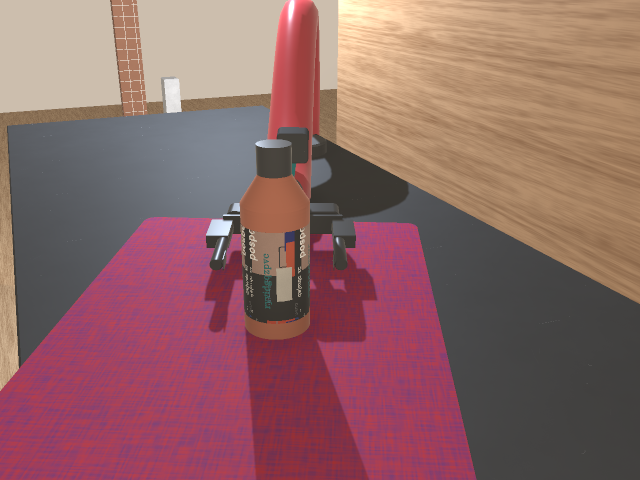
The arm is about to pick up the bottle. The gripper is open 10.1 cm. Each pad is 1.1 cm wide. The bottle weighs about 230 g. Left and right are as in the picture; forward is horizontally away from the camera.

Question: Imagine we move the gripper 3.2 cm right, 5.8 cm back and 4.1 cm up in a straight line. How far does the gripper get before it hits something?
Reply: About 6.1 cm
